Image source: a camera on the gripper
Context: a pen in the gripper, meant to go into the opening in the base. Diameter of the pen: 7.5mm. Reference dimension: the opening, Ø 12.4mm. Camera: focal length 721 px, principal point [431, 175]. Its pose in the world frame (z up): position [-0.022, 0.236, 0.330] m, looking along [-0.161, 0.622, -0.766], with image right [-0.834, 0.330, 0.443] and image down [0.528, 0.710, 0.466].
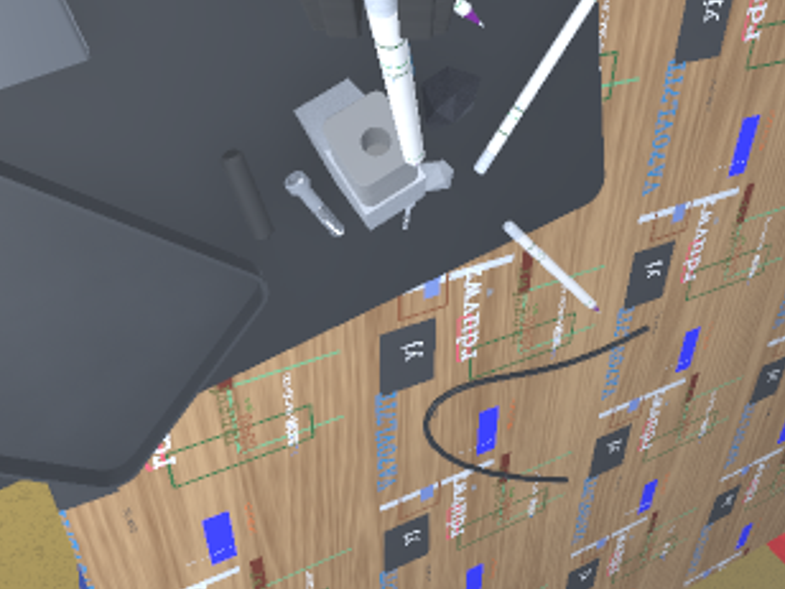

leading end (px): [416, 166]
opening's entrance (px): [375, 141]
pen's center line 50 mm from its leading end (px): [407, 124]
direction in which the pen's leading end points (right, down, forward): [0.03, 0.25, 0.97]
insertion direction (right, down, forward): [-0.03, 0.25, 0.97]

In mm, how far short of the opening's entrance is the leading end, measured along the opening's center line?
Unclear from this far: roughly 0 to 18 mm. A closer look would settle it.
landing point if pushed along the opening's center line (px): [415, 173]

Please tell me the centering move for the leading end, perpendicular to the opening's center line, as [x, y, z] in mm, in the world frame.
[6.1, -12.9, -15.4]

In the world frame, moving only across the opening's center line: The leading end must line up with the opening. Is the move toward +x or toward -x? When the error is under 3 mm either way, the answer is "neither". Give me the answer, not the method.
+x

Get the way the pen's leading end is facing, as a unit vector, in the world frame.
[-0.05, 0.79, -0.61]

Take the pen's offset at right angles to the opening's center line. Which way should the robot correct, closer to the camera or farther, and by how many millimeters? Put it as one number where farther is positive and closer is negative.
+14.5 mm

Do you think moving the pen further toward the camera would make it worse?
Yes

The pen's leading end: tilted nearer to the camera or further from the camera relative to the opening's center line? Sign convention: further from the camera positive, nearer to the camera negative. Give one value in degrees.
0
